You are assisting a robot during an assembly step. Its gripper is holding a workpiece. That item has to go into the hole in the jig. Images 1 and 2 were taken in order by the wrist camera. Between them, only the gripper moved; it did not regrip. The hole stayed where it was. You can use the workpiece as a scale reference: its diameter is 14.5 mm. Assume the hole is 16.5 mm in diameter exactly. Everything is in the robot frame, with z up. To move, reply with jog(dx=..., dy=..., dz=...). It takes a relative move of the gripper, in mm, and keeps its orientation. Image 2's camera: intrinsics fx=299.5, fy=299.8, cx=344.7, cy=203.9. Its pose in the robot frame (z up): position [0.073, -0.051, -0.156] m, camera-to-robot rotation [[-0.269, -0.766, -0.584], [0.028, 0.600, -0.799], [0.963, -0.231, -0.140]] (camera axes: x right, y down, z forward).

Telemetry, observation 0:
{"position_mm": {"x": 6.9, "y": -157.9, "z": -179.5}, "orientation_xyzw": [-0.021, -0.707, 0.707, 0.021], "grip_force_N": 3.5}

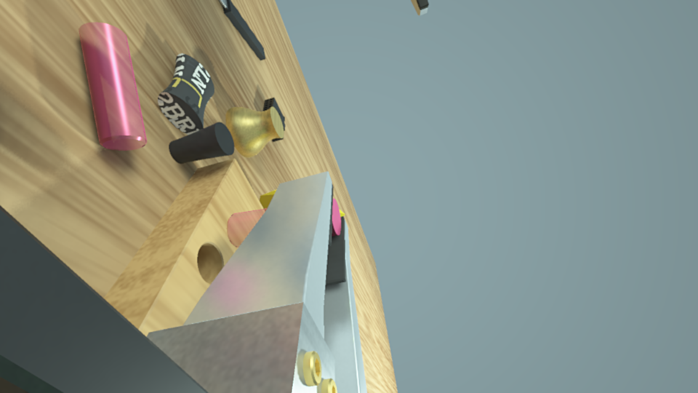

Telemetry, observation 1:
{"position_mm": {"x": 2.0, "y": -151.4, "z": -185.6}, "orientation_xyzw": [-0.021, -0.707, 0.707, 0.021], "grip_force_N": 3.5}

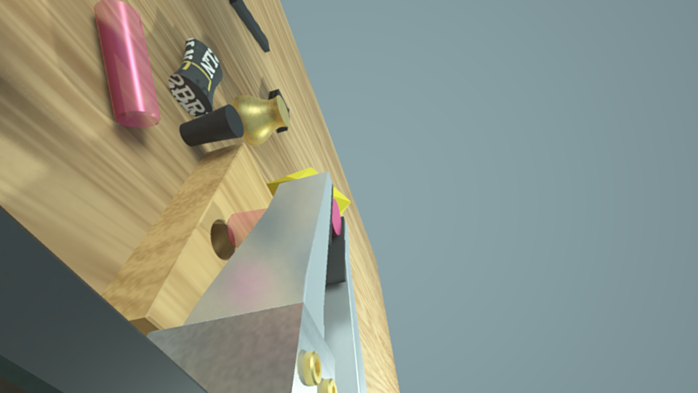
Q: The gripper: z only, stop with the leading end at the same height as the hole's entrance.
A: jog(dx=0.0, dy=0.0, dz=-4.2)
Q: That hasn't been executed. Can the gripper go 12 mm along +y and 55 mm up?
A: jog(dx=0.0, dy=12.0, dz=55.0)
